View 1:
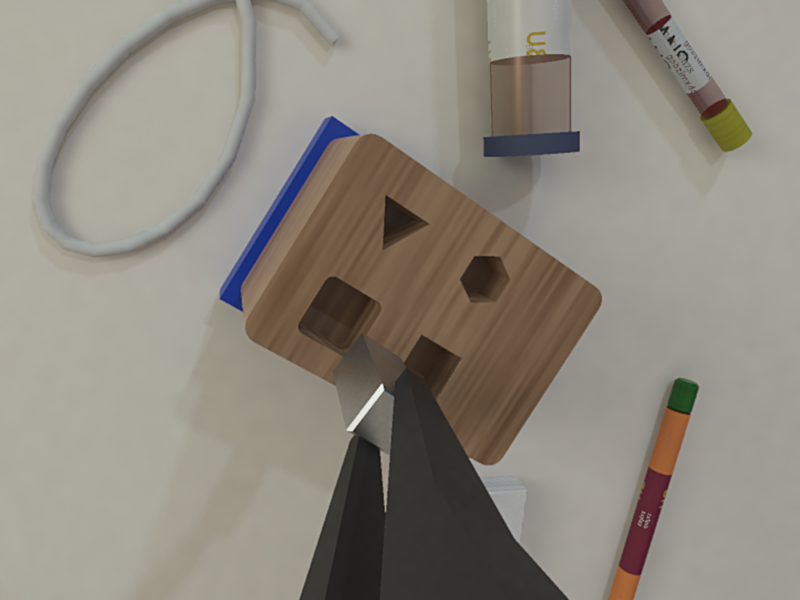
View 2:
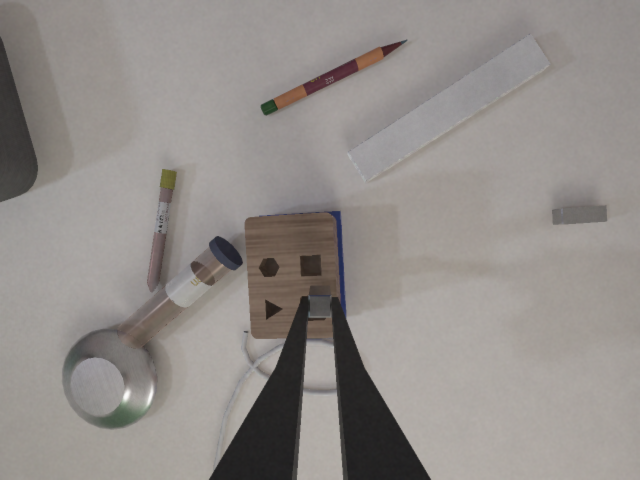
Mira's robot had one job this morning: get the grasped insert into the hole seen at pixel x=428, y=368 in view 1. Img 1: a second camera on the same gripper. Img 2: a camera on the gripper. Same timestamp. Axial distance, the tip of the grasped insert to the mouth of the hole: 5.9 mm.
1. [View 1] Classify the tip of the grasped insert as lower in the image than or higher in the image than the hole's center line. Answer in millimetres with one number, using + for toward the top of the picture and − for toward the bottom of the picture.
+4.4

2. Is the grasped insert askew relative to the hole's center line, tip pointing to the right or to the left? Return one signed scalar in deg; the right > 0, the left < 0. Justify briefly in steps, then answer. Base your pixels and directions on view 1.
Tip at (366, 363)
20 mm back along its center line: (381, 404)
If it were straight, that would be at (387, 395)
The difference has a component of 6.3 px to the left
At about 5.18 px/mm, that's 6.3 / 5.18 = 1.2 mm
Its tail end leans asin(1.2 / 20) = 3° that way, so its tip points to the right
Final answer: +3

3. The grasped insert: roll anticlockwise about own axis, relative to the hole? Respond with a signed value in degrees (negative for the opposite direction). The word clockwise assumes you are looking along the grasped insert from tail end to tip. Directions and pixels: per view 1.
-3

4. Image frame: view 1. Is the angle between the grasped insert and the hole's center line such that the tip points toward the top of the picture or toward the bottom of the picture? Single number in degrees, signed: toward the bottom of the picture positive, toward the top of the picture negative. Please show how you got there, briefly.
Tip at (366, 363)
20 mm back along its center line: (381, 404)
If it were straight, that would be at (387, 395)
The difference has a component of 8.4 px toward the bottom of the picture
At about 4.99 px/mm, that's 8.4 / 4.99 = 1.7 mm
Its tail end leans asin(1.7 / 20) = 5° that way, so its tip points toward the top of the picture
Final answer: -5

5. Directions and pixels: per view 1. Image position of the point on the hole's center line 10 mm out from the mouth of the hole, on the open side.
(441, 382)

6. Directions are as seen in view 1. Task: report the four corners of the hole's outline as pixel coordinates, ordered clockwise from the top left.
(421, 334), (462, 358), (435, 401), (394, 378)

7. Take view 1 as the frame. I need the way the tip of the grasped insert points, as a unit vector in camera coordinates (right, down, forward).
[-0.19, -0.29, 0.94]

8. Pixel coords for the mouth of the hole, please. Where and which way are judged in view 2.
(310, 265)

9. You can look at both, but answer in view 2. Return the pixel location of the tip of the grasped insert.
(320, 294)

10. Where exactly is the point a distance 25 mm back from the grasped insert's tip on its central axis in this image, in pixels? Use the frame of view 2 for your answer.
(320, 305)

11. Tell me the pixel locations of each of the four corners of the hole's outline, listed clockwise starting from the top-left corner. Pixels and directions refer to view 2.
(299, 255), (320, 254), (321, 275), (301, 276)

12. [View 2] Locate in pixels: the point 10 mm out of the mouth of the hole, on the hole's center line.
(308, 267)

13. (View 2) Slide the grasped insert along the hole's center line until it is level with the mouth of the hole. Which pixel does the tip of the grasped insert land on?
(321, 292)

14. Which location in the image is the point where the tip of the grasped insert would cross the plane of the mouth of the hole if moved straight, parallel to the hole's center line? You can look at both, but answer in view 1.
(361, 355)
